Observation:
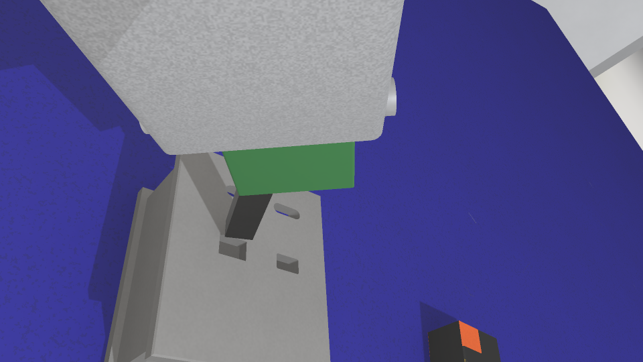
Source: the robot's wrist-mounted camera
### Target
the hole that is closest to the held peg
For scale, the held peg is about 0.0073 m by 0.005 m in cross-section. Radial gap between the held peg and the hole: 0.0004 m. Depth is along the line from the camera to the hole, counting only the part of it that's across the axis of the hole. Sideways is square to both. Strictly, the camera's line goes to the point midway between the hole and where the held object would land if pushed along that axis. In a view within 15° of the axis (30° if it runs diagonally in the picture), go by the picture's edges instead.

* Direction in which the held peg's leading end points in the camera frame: [-0.32, 0.57, 0.76]

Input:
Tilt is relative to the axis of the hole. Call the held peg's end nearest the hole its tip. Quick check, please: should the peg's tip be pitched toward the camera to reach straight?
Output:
Yes
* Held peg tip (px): (239, 230)
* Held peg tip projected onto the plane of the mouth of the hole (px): (234, 234)

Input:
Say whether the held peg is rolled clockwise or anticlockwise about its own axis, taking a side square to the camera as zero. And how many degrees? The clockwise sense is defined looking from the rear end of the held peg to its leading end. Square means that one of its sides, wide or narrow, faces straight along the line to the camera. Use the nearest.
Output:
Anticlockwise, 15.5 degrees
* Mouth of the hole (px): (233, 247)
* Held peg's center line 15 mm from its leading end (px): (250, 199)

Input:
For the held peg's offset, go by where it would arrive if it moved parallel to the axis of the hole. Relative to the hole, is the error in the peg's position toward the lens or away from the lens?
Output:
Away from the lens

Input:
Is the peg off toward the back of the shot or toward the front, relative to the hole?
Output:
Toward the back

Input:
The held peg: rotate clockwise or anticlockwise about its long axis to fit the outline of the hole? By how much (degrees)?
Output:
0.0 degrees
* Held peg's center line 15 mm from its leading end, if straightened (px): (271, 204)

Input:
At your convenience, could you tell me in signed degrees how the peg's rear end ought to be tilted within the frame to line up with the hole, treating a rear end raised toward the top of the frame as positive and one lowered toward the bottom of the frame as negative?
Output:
-15.3°
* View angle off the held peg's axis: 31.5 degrees
